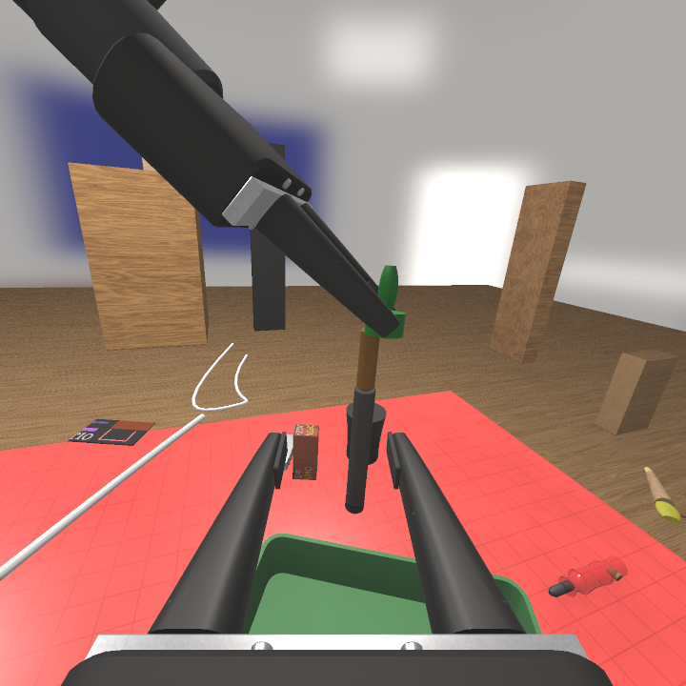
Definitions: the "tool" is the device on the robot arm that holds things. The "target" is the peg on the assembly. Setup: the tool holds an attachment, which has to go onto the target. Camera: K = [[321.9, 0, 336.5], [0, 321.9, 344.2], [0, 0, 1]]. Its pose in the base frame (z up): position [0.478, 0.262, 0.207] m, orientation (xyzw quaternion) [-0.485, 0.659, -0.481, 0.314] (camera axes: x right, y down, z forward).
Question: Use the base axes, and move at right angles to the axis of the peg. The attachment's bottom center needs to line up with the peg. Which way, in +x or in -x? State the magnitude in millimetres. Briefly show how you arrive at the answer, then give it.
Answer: Move right ≈ -8.0 mm, along [-0.47, -0.89, 0.00]
Move away from the camera ≈ 17.5 mm, along [0.89, -0.47, 0.00]
x: -8.0 × -0.47 + 17.5 × 0.89 = 19.3 mm
Final answer: 19.3 mm +x
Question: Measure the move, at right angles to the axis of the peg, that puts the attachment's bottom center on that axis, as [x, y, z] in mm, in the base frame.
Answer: [19.2, -1.1, 0.0]
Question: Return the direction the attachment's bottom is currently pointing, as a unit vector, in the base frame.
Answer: [-0.11, 0.06, -0.99]
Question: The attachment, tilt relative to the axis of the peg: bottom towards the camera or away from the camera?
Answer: Towards
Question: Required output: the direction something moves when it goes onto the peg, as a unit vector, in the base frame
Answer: [0.00, 0.00, -1.00]
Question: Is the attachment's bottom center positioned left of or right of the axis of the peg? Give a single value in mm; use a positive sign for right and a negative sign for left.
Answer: 8.0
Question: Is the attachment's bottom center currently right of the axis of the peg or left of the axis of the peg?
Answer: Right
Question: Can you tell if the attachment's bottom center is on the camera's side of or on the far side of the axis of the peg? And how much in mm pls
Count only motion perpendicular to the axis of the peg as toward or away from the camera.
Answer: Can't tell exactly from this view: somewhere between 21.0 mm to the camera's side and 11.0 mm to the camera's side. I'd look again from closer, or from another side.
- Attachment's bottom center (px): x=383, y=334
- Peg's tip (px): x=370, y=327
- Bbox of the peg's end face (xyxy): [364, 325, 377, 329]
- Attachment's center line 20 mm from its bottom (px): x=387, y=300
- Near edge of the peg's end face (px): x=370, y=329
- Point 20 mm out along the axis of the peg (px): x=373, y=296
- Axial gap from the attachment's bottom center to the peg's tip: 1.5 mm
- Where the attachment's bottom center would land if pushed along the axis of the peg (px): x=383, y=337
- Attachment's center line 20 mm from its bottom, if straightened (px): x=387, y=300
